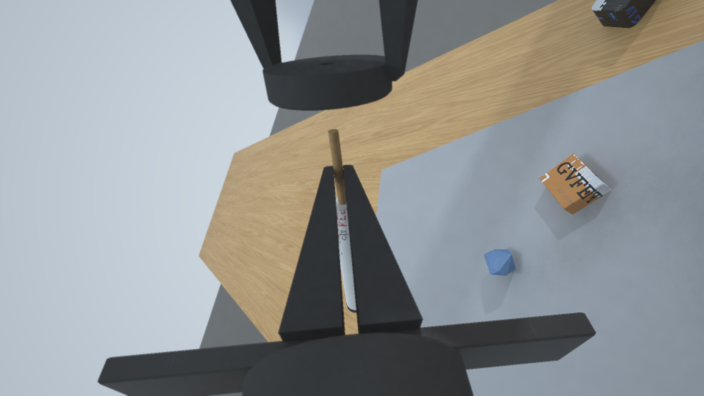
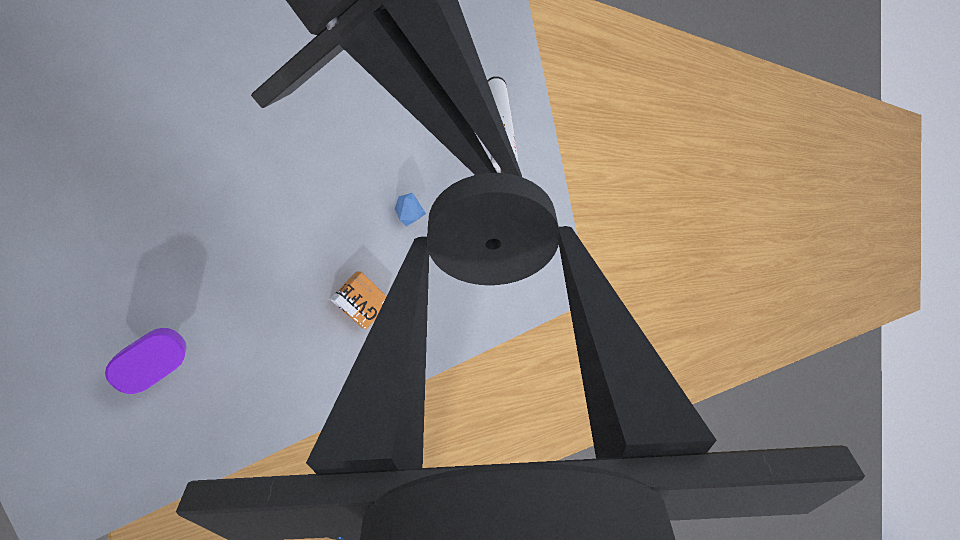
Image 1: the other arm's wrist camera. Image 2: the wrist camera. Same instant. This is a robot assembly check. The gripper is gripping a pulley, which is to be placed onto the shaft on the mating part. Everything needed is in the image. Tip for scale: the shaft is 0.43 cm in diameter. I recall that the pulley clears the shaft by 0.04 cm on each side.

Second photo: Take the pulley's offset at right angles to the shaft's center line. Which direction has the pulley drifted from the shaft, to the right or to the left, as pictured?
It has drifted to the left.
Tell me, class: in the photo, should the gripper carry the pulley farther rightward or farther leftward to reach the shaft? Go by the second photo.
It should carry it farther rightward.
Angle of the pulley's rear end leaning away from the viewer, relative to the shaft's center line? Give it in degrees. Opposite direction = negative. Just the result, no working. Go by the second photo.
3.5
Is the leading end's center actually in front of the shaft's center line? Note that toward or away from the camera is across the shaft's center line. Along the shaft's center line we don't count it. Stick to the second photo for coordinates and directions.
Yes
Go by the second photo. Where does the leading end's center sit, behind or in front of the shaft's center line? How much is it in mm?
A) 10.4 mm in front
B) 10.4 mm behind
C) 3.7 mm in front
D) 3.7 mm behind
A
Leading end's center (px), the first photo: (330, 94)
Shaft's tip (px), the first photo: (333, 131)
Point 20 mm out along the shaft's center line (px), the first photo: (326, 79)
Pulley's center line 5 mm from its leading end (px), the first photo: (329, 78)
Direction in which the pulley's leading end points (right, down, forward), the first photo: [0.07, 0.86, 0.51]
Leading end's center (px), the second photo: (491, 223)
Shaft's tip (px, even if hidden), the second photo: (510, 211)
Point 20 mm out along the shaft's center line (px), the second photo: (514, 248)
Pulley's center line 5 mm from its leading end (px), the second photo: (492, 233)
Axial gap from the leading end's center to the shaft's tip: 17.9 mm
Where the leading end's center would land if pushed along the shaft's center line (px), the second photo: (489, 190)
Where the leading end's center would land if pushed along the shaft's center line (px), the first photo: (337, 143)
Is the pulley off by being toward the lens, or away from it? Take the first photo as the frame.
Toward the lens, 12.5 mm.
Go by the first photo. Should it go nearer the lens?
No
